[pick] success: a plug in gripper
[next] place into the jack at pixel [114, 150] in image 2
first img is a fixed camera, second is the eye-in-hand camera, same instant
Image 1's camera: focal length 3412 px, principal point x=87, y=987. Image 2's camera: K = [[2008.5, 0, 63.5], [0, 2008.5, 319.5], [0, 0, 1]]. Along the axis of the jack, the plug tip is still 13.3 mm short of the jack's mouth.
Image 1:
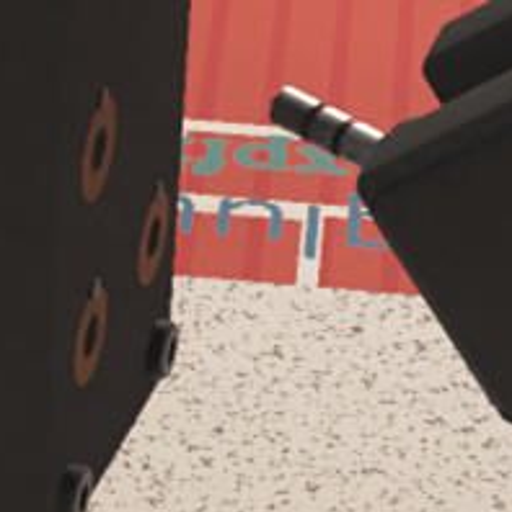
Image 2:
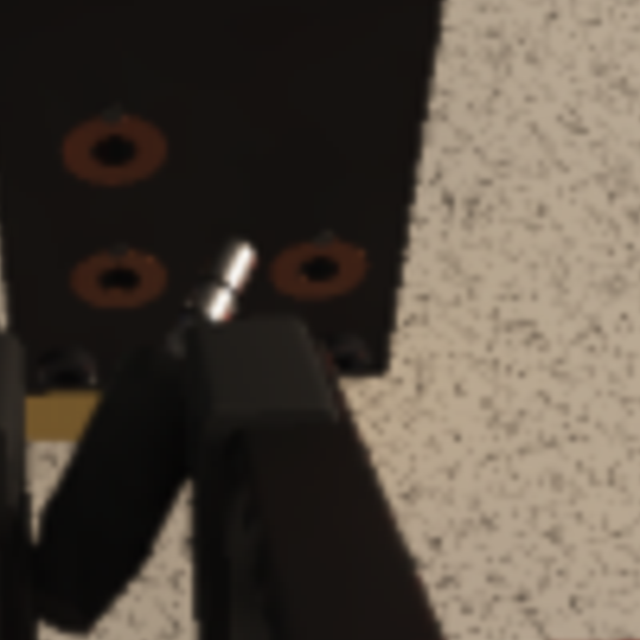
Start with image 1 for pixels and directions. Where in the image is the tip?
x=278, y=104
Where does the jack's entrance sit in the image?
x=98, y=149
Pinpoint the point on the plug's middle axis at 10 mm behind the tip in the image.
x=363, y=148
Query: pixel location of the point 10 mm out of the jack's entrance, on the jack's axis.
x=208, y=171
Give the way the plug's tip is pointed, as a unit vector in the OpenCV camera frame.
[-0.71, -0.51, 0.49]
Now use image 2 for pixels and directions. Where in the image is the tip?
x=237, y=249
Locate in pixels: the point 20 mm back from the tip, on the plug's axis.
x=141, y=443
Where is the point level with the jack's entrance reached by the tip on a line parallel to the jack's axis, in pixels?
x=224, y=126
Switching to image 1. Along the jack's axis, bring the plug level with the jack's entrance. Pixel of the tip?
x=133, y=76
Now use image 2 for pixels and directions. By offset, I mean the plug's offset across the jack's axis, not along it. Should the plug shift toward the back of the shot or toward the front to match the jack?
Toward the back
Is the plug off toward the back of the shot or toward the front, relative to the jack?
Toward the front
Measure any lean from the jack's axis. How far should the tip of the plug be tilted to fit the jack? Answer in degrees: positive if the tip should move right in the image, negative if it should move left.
-26°
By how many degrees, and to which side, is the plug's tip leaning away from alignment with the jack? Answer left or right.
26 degrees, right
